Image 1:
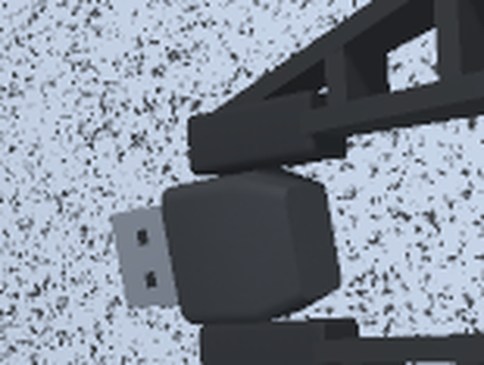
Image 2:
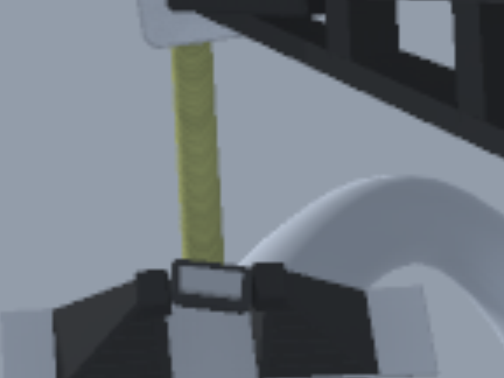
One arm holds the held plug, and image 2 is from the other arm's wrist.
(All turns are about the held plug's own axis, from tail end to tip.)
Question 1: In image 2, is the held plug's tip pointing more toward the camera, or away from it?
toward

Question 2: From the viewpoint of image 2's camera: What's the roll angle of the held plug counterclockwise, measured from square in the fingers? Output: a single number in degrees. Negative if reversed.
-10

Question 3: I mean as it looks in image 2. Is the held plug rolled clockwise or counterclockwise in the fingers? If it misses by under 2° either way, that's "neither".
clockwise

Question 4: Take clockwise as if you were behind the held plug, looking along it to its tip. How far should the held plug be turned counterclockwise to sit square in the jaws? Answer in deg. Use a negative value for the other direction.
-10
